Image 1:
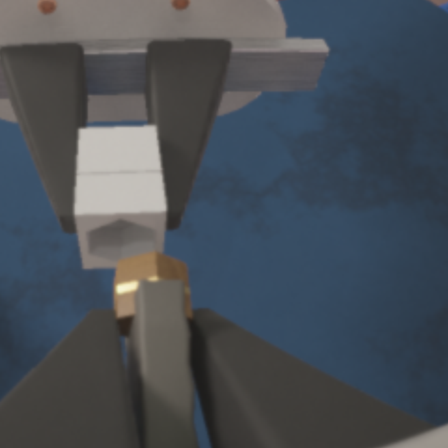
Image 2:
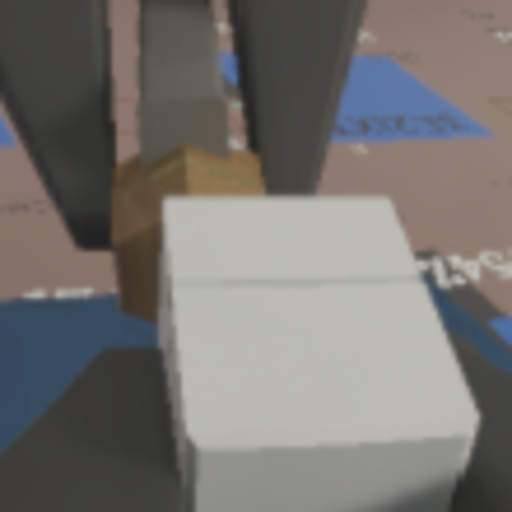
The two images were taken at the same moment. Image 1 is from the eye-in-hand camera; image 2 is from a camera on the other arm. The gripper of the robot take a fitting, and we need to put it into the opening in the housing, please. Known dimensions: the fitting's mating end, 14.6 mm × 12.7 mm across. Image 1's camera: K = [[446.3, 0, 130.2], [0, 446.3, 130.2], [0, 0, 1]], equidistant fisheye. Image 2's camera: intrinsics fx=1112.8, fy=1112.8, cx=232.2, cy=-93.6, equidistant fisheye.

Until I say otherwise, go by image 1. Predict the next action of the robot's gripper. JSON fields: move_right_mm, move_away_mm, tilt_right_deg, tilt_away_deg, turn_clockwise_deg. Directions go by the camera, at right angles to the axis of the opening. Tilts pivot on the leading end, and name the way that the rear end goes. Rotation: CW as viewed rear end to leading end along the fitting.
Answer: {"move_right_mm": -4.9, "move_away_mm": -2.1, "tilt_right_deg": 2, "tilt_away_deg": 0, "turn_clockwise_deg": -6}
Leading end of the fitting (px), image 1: (149, 271)
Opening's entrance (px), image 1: (121, 242)
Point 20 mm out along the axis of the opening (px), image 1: (125, 338)
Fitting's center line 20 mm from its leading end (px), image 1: (154, 371)
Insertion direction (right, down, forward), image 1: [-0.04, -0.65, 0.76]
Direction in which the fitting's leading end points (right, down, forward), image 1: [-0.02, -0.65, 0.76]
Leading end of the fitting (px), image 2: (194, 275)
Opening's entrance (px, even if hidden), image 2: (267, 298)
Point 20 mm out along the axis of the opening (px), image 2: (239, 163)
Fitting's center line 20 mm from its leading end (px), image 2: (185, 149)
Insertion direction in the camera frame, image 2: [0.10, 0.31, -0.94]
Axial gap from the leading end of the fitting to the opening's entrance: 5.6 mm
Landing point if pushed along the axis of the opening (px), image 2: (199, 318)
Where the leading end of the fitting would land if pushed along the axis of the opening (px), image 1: (147, 247)
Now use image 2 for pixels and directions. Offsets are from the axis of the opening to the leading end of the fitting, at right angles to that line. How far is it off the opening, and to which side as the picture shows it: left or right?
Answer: 5.3 mm to the left
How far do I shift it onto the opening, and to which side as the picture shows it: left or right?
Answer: 5.3 mm to the right
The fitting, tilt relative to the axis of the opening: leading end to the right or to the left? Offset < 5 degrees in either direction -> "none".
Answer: none
